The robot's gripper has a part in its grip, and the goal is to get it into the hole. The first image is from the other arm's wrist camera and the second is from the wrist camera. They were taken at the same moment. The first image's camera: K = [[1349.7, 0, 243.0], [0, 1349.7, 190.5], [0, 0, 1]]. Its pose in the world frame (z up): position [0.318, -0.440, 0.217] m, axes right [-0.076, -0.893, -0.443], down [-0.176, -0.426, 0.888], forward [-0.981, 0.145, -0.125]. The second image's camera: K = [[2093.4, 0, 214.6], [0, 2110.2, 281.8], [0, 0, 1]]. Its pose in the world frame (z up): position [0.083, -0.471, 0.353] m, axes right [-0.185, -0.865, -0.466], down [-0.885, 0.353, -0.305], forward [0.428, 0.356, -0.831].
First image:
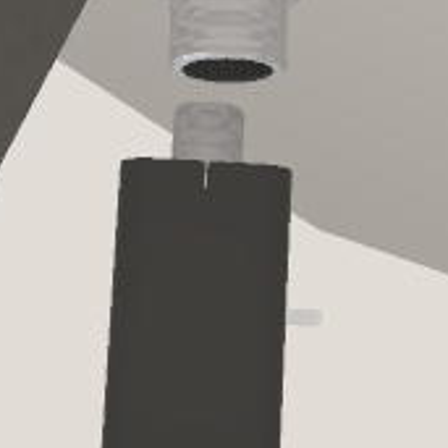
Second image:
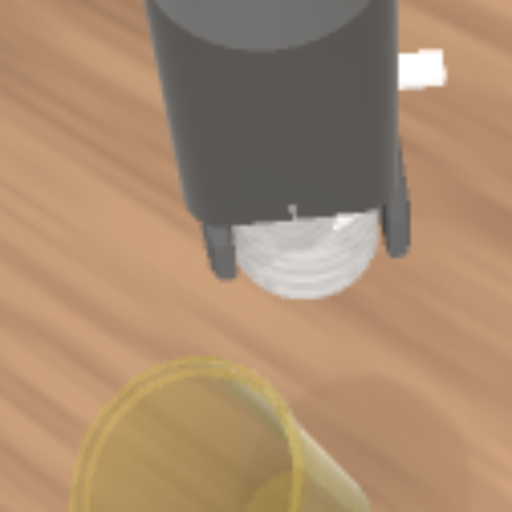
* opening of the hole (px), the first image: (227, 70)
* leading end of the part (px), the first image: (209, 110)
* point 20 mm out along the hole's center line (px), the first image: (224, 258)
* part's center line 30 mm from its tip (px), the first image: (195, 375)
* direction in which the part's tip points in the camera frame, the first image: [0.05, -0.98, 0.18]
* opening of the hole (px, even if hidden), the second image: (302, 121)
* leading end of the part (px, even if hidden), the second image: (293, 215)
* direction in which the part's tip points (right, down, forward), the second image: [0.08, 0.43, 0.90]
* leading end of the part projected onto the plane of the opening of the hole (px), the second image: (293, 223)
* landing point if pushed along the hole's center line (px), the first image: (209, 95)
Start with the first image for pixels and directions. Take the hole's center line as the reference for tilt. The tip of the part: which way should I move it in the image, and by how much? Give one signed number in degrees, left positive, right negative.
2°
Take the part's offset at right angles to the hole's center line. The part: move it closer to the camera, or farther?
Closer
